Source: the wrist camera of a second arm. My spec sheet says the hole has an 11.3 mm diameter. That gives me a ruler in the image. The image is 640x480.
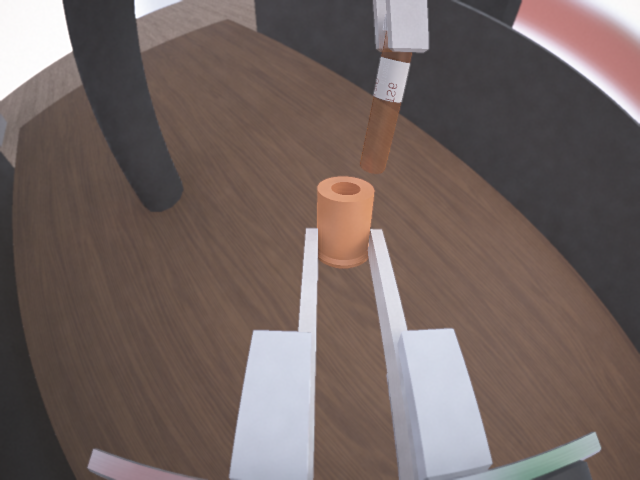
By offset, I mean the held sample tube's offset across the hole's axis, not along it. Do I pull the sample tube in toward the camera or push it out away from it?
Pull it in toward the camera, 5 mm.
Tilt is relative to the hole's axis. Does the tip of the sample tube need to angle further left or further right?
Further right
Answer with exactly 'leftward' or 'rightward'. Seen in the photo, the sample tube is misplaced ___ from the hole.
rightward
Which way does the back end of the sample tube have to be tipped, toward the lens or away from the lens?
Away from the lens
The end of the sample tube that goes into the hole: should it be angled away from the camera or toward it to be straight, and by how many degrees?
Toward the camera, 2°
